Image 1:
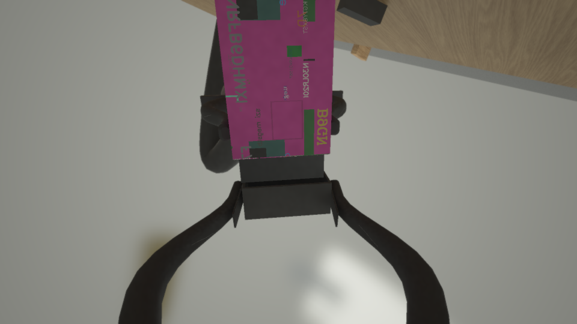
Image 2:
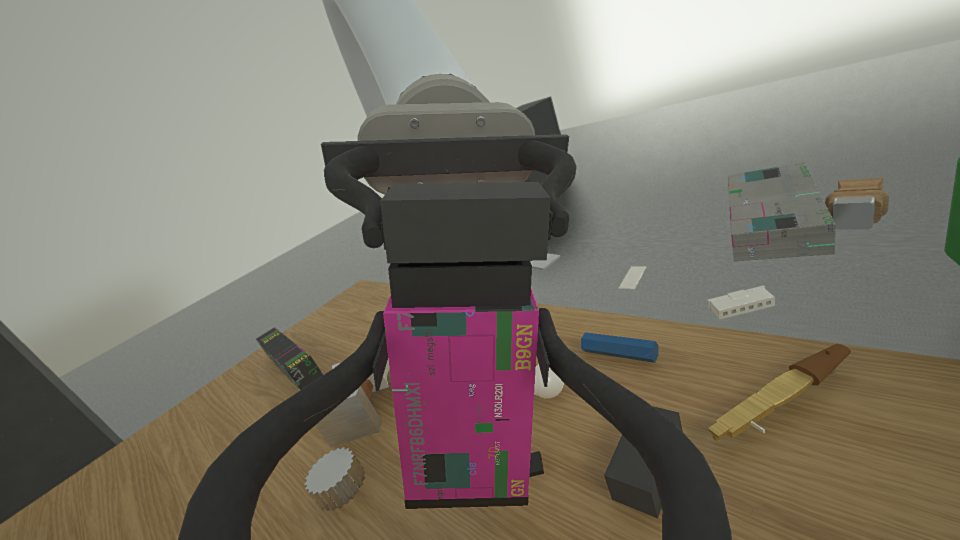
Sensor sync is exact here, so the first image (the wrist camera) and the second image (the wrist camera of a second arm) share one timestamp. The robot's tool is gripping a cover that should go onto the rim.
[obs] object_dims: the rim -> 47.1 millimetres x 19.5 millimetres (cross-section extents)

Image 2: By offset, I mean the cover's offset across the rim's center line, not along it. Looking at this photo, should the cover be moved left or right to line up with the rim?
It should be moved left.
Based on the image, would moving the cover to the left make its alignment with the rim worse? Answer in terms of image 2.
No
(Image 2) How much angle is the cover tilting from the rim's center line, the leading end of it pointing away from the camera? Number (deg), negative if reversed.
0
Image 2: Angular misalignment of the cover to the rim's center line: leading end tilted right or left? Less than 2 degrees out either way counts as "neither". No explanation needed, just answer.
neither
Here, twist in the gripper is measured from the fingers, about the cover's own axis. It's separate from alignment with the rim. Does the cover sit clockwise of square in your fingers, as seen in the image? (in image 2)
Yes
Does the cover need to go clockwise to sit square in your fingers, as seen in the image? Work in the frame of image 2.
No
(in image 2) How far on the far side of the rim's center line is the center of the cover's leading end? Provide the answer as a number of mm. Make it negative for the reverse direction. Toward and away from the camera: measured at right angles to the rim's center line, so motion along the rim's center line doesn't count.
0.1
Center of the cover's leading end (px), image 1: (285, 177)
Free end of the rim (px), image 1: (281, 173)
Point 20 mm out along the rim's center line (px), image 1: (282, 202)
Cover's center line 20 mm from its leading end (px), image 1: (286, 205)
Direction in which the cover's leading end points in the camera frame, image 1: [-0.02, -0.94, -0.35]
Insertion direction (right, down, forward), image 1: [-0.03, -0.94, -0.35]
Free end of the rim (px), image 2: (460, 256)
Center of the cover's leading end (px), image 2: (467, 249)
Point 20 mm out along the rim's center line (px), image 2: (459, 200)
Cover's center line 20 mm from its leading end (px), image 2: (466, 192)
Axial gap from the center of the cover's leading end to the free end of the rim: 2.6 mm
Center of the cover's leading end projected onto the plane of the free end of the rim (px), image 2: (467, 256)
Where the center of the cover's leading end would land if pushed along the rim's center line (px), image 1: (285, 173)
